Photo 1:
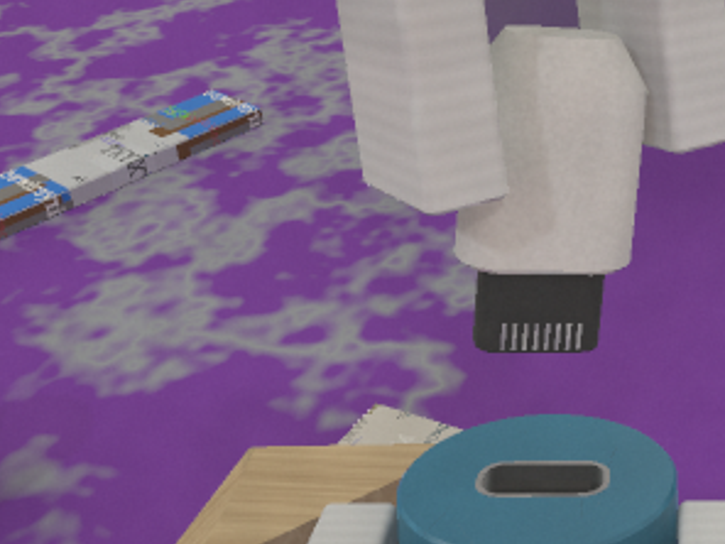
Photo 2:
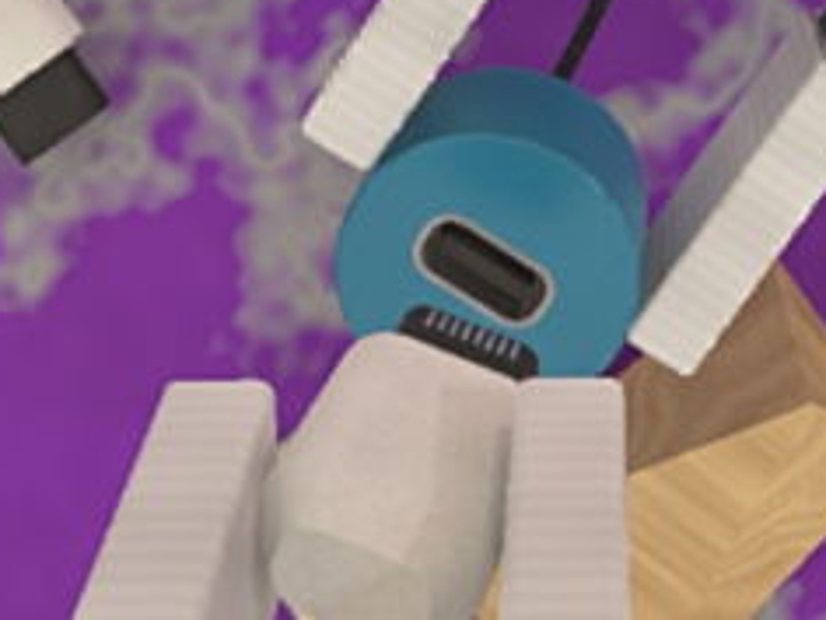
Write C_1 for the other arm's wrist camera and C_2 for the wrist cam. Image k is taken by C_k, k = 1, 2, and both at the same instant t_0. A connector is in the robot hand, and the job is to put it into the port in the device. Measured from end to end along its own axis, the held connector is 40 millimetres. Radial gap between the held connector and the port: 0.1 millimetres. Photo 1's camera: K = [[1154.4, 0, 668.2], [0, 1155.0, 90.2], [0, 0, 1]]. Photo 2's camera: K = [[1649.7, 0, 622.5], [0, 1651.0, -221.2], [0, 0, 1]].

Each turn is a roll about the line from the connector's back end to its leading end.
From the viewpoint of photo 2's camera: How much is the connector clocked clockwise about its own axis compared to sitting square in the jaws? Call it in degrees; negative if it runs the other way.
18.5

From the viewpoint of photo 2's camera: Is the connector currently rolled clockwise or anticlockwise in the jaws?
clockwise

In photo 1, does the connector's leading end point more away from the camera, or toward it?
away

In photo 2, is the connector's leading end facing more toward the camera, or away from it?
away

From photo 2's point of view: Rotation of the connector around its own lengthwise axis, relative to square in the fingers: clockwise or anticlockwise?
clockwise
